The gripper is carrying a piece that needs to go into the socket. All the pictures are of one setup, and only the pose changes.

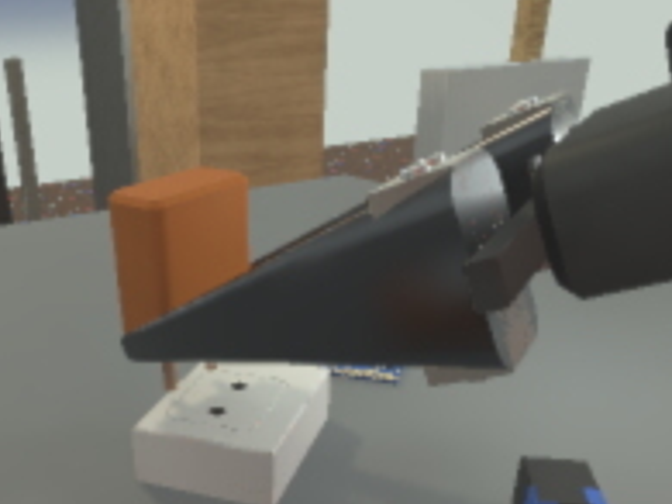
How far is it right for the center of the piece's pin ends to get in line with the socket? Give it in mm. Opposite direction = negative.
11.8
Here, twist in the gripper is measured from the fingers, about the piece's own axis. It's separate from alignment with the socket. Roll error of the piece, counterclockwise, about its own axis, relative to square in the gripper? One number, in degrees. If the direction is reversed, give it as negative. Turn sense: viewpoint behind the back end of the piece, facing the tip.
-10
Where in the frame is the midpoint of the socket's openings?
(228, 398)

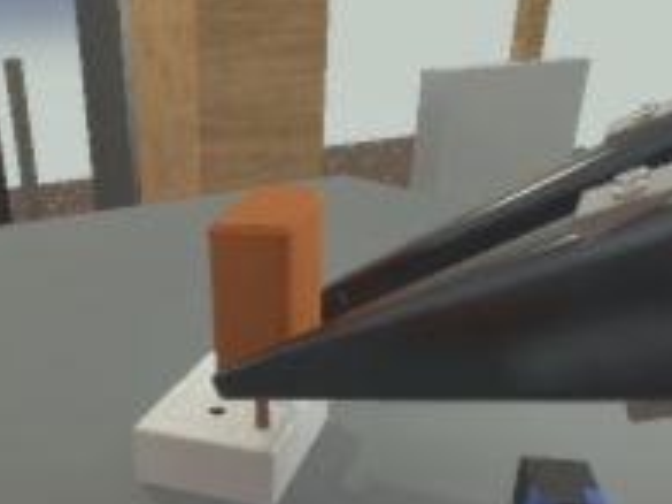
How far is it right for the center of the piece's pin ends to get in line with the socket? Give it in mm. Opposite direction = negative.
-13.5
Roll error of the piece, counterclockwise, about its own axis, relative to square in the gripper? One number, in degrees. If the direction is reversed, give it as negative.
7
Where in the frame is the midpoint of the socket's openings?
(228, 398)

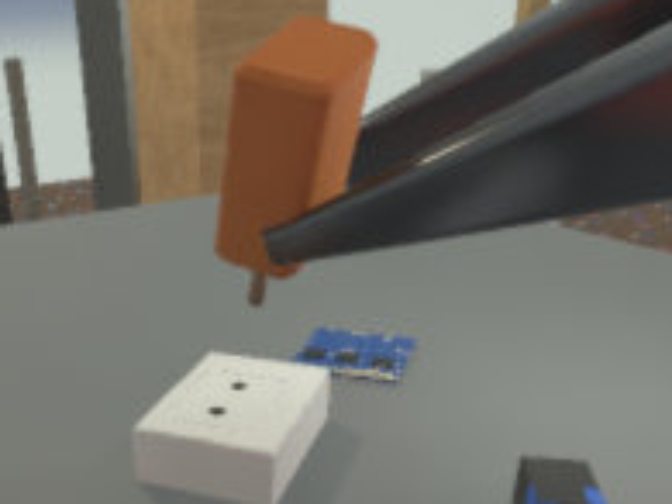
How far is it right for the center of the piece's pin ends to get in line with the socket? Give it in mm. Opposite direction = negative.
-12.1
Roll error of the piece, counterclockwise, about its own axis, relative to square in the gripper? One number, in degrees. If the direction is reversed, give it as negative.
-23
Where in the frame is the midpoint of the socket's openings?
(228, 398)

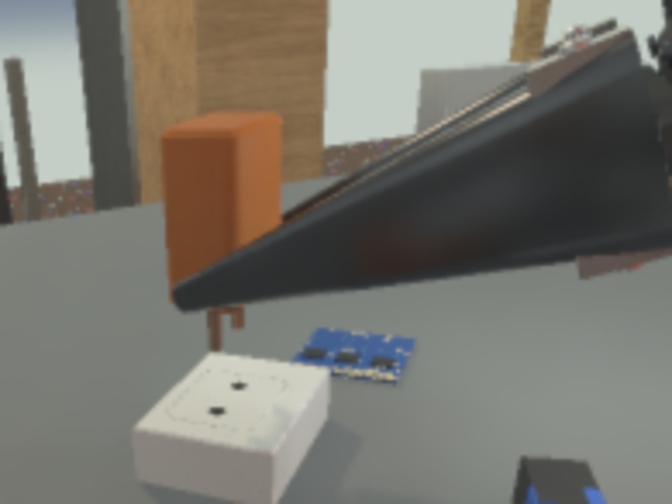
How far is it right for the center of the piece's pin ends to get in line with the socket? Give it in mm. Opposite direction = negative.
0.0
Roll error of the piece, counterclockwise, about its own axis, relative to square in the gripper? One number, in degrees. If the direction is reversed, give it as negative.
0
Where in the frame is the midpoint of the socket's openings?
(228, 398)

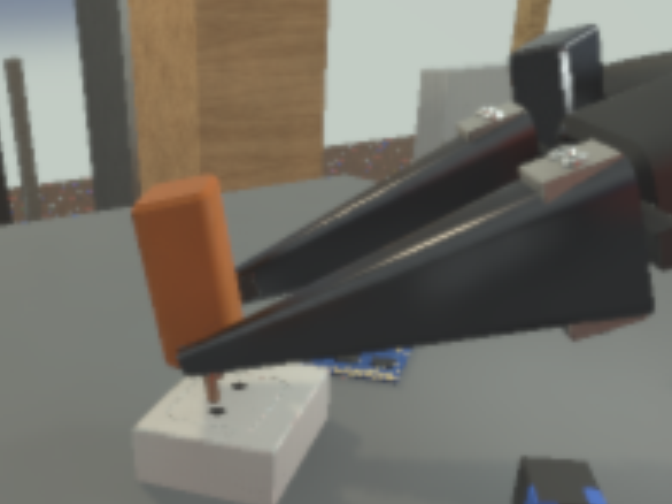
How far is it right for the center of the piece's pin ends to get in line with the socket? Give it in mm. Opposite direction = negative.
3.7
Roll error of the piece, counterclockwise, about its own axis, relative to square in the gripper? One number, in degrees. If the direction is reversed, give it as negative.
0
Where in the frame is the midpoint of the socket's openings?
(228, 398)
